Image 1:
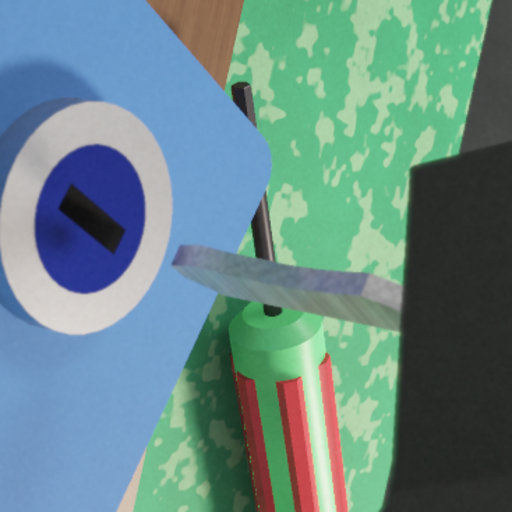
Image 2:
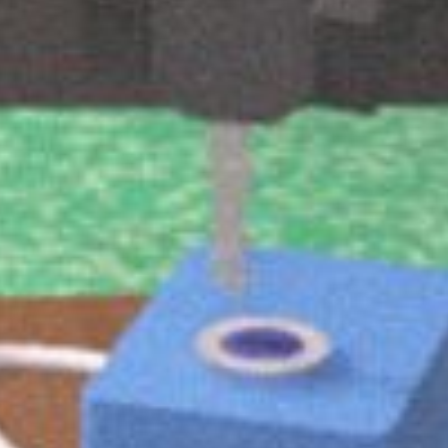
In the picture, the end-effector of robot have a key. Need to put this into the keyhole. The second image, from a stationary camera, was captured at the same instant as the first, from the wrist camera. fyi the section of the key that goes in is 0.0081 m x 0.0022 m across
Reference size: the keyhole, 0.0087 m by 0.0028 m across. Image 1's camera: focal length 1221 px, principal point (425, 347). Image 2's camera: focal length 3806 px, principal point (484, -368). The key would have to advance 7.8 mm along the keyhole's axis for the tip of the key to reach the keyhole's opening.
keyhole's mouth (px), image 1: (92, 219)
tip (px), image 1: (181, 261)
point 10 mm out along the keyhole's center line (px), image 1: (174, 236)
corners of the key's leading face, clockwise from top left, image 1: (179, 244), (192, 256), (183, 277), (170, 265)
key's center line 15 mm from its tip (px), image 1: (318, 288)
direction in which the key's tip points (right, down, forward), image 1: [-0.88, -0.19, 0.43]
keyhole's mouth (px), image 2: (262, 344)
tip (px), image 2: (237, 294)
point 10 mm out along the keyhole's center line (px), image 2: (265, 286)
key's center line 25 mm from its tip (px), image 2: (234, 150)
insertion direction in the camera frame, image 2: [-0.05, 0.98, 0.22]
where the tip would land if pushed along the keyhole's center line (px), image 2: (235, 339)
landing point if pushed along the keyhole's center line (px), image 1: (119, 247)
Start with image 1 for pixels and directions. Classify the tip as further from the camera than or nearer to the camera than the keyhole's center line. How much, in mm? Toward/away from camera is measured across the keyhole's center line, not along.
4.2 mm further
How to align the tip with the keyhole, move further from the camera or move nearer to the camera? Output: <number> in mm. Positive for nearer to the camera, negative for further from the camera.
4.2
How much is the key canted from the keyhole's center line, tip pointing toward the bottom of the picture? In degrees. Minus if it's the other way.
1
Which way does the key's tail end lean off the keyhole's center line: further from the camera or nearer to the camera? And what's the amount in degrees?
3° further
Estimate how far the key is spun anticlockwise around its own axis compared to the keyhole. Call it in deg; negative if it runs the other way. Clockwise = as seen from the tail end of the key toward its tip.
0
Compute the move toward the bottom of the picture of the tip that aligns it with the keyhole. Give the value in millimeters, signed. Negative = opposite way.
-2.1
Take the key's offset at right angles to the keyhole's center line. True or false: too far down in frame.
True
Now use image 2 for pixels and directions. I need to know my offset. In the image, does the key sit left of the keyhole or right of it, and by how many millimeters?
Left of it, 4.4 mm
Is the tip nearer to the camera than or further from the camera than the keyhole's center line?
further
